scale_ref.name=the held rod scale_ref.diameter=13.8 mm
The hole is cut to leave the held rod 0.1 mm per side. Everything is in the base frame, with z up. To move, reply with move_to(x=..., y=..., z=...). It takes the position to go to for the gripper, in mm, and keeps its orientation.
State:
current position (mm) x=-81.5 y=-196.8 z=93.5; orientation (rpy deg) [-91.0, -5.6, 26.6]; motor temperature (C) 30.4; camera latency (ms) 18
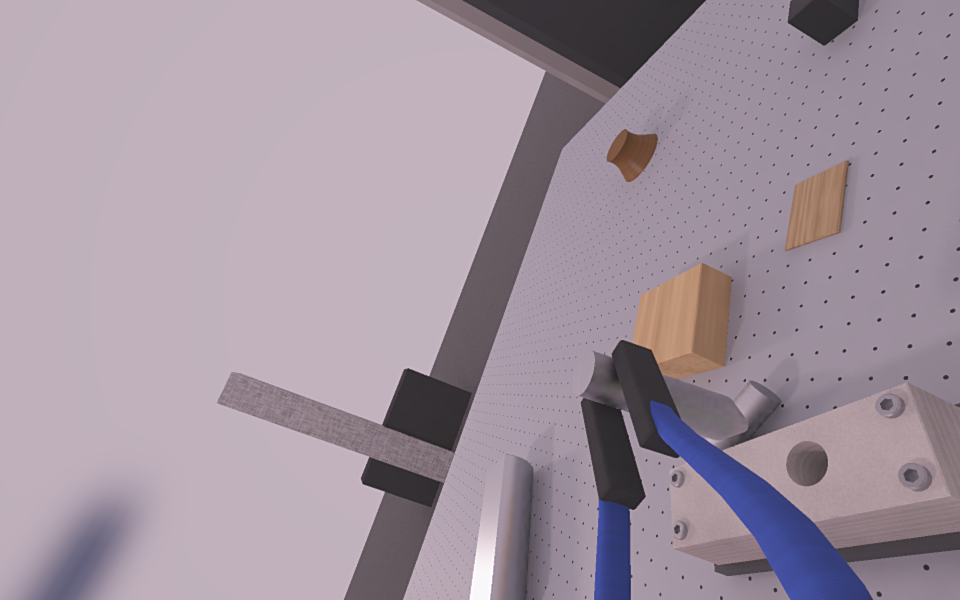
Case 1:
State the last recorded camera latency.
18 ms

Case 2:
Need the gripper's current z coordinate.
93.5

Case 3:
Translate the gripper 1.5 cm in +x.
move_to(x=-66.5, y=-196.8, z=93.5)
